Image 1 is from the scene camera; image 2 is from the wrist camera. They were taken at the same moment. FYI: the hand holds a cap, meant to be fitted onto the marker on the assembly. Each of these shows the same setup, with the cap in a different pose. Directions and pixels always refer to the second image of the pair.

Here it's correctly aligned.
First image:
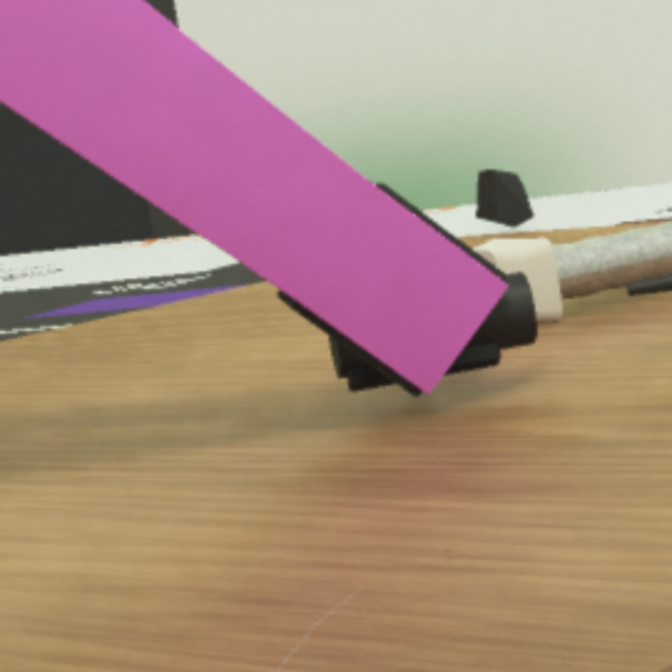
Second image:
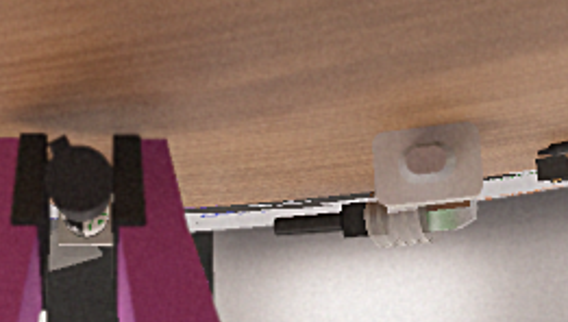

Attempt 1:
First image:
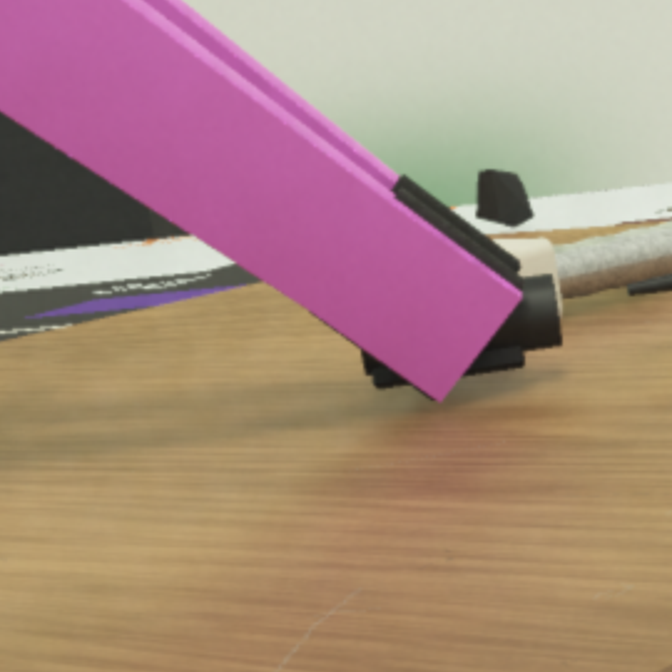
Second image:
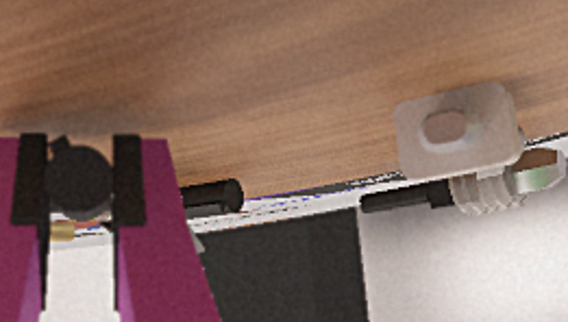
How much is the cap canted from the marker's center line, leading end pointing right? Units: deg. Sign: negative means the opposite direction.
-10
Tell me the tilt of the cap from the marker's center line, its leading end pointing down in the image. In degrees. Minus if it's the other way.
1
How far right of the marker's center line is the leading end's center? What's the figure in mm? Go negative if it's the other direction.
-1.5
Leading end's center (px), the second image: (81, 193)

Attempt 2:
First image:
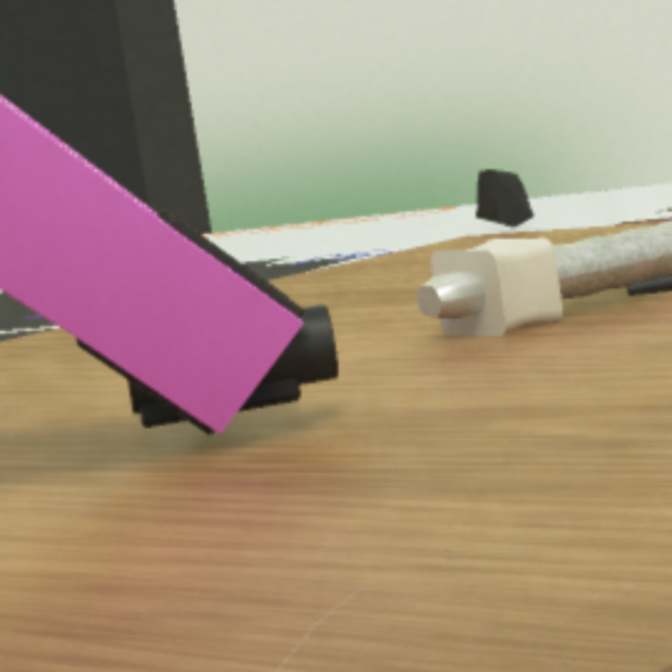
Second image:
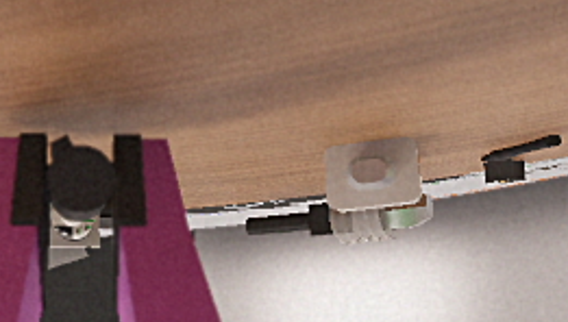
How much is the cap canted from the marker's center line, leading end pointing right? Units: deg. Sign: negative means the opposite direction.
-1
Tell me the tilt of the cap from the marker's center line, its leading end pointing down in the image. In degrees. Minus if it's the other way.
0
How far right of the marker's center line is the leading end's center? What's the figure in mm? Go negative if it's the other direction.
1.7
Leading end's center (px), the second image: (78, 193)

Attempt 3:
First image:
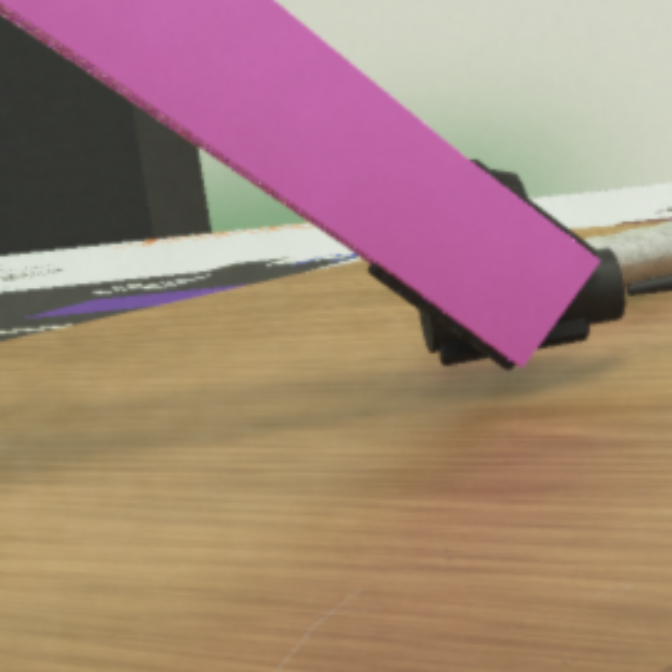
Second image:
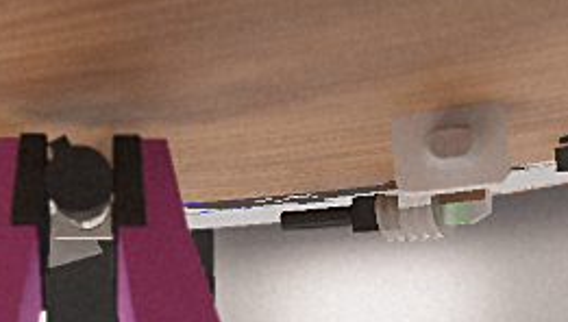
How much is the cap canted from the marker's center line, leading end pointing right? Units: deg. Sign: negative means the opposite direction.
0
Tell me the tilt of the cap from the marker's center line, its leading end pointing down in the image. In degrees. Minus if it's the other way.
0
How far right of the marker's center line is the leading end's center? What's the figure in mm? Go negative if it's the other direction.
0.1
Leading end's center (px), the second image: (81, 193)

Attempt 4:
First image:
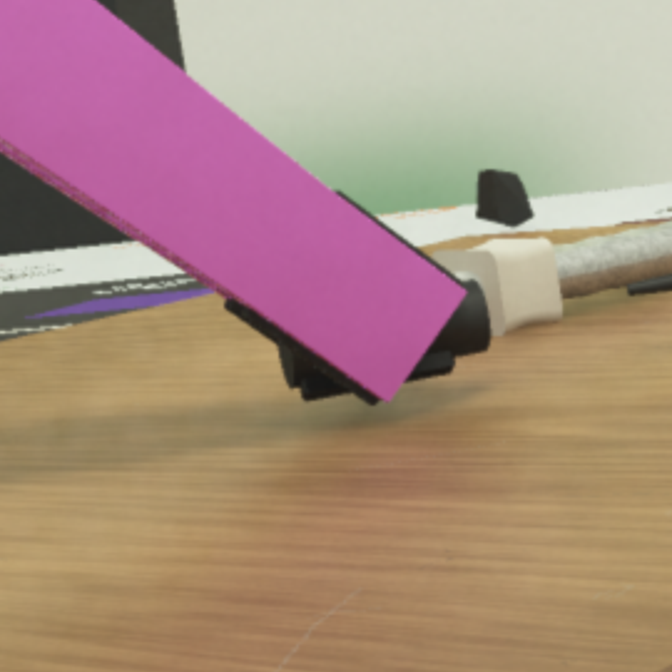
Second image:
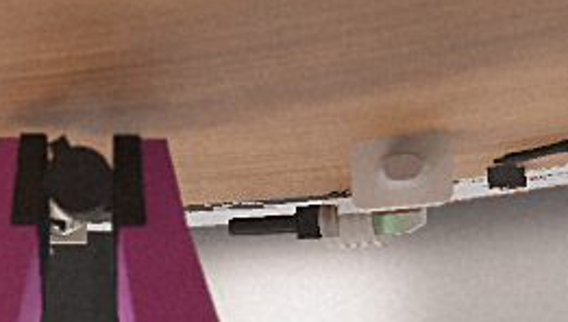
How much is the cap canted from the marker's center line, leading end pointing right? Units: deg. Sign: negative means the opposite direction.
5
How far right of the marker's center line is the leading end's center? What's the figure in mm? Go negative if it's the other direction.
0.3
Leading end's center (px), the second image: (82, 192)
